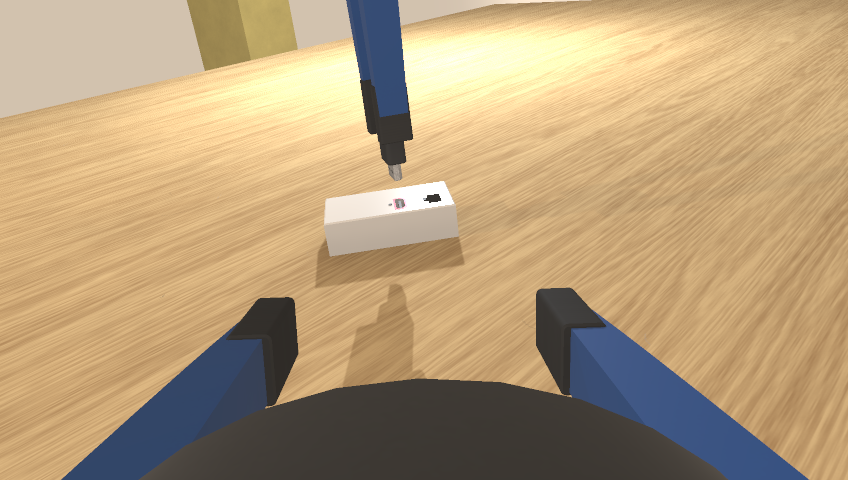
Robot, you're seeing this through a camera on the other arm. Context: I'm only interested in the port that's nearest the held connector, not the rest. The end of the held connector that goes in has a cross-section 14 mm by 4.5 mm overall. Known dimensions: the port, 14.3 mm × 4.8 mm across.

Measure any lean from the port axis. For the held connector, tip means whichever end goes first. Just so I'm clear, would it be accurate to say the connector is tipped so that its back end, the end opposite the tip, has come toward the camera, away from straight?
No
